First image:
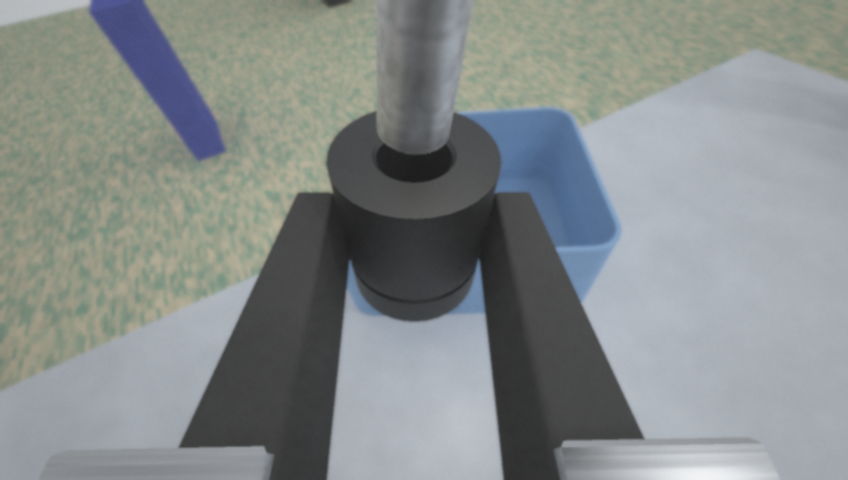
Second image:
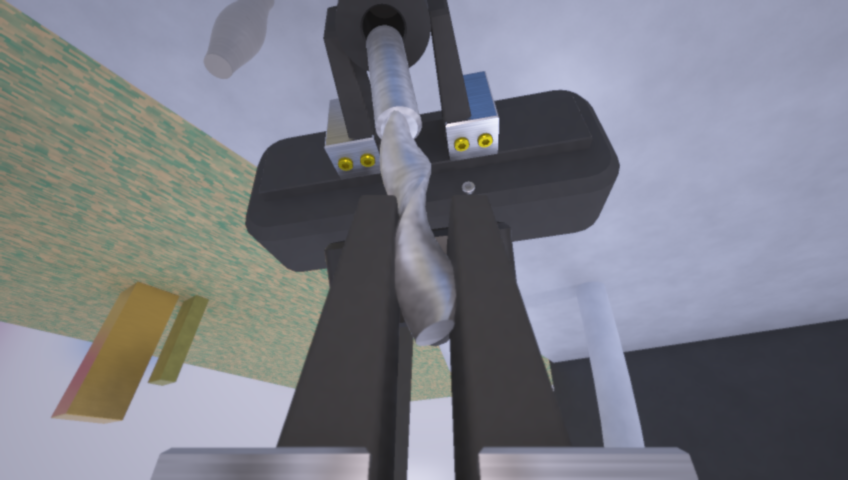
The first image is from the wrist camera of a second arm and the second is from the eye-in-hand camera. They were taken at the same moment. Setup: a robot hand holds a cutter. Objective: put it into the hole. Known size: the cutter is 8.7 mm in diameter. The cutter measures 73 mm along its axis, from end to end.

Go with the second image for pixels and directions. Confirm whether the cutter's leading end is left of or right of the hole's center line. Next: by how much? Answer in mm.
0 mm
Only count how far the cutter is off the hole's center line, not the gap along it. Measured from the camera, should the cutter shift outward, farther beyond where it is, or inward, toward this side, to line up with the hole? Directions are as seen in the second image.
Inward
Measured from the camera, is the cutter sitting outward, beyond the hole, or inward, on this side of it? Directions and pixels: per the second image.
Outward
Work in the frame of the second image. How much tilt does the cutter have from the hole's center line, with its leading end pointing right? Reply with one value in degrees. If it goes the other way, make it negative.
-5
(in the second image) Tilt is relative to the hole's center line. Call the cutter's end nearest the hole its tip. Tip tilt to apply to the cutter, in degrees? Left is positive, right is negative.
-5°
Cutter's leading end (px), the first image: [412, 135]
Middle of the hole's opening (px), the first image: [414, 153]
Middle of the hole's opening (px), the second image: [383, 29]
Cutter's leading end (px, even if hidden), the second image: [384, 43]
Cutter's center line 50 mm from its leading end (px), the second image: [410, 197]
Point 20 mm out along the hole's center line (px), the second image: [383, 74]
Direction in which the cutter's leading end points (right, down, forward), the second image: [-0.15, -0.81, 0.57]
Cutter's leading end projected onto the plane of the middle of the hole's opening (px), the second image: [384, 35]
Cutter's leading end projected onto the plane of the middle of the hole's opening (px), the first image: [412, 160]
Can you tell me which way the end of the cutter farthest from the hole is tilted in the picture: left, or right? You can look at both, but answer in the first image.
Right
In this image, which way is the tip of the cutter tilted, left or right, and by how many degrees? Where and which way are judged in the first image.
Left, 5 degrees
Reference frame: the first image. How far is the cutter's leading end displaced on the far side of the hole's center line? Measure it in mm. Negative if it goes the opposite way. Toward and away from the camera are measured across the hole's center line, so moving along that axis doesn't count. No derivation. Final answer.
-1
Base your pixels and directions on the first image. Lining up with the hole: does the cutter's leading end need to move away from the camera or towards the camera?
Away
